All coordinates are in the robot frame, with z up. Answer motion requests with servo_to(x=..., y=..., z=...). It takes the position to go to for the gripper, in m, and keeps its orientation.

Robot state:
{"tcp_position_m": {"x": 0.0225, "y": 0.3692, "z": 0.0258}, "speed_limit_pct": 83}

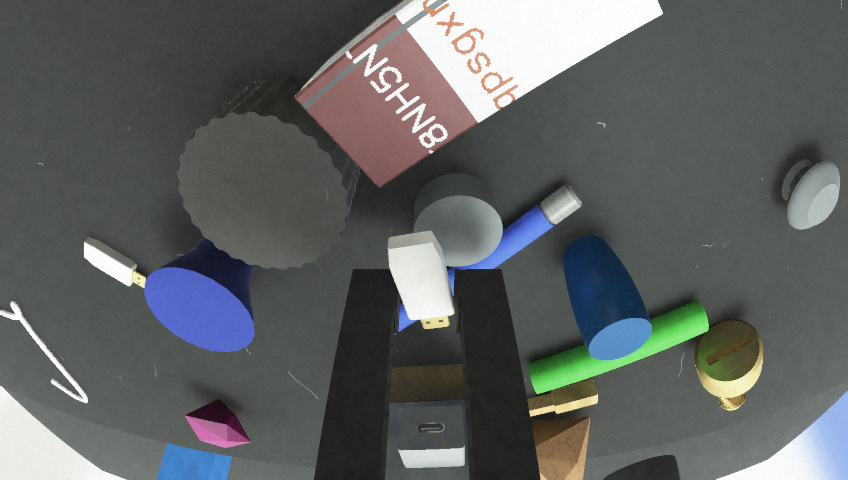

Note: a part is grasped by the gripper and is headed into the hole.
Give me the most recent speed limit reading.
83%
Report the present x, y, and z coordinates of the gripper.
{"x": 0.0225, "y": 0.3692, "z": 0.0258}
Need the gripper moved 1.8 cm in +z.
servo_to(x=0.0225, y=0.3692, z=0.0438)
